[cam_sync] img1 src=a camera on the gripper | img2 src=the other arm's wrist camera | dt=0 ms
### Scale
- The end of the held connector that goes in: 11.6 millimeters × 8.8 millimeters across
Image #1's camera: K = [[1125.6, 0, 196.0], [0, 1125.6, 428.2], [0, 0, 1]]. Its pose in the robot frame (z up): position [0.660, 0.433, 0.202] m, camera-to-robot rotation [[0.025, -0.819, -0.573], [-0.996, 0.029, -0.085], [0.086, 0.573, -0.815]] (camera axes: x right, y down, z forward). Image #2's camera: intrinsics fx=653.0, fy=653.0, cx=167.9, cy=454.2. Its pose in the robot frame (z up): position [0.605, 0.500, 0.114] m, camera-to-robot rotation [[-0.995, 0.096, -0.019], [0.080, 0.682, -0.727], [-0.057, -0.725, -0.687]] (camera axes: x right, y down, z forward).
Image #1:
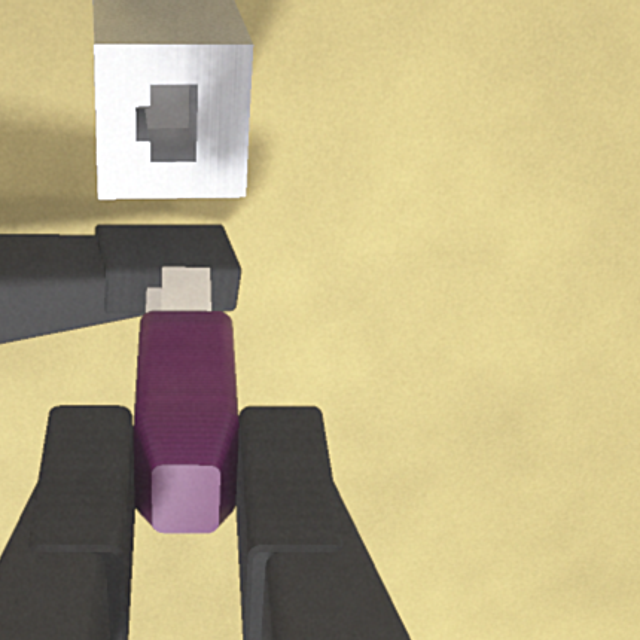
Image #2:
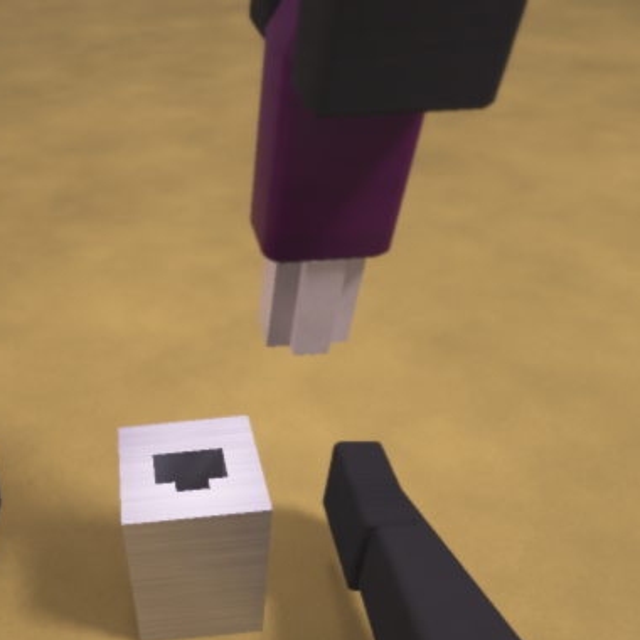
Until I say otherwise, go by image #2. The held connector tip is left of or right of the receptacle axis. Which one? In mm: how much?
Right, 17 mm
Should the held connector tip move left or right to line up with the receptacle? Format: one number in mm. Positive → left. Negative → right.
17
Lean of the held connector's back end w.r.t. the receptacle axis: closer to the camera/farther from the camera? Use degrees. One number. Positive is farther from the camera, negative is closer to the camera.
-4
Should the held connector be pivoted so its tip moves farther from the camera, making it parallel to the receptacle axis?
No
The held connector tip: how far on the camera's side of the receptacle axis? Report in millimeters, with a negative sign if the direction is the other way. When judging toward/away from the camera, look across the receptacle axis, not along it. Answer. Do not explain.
-3
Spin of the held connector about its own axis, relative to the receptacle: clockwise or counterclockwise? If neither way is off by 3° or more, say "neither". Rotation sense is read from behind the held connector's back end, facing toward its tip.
neither
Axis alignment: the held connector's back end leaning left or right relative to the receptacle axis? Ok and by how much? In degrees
Right, 3°
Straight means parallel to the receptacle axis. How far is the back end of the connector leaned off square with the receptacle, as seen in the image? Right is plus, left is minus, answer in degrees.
3°
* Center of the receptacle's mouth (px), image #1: (173, 124)
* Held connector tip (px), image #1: (185, 302)
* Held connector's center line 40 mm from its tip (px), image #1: (185, 481)
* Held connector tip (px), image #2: (301, 331)
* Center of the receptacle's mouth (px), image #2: (189, 465)
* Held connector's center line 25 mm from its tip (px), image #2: (330, 158)
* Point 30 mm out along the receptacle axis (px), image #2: (182, 312)
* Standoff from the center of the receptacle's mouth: 25 mm
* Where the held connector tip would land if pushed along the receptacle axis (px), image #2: (289, 455)
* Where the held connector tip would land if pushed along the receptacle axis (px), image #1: (173, 228)
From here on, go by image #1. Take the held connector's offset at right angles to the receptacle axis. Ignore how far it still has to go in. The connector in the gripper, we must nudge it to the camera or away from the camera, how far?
To the camera, 17 mm.
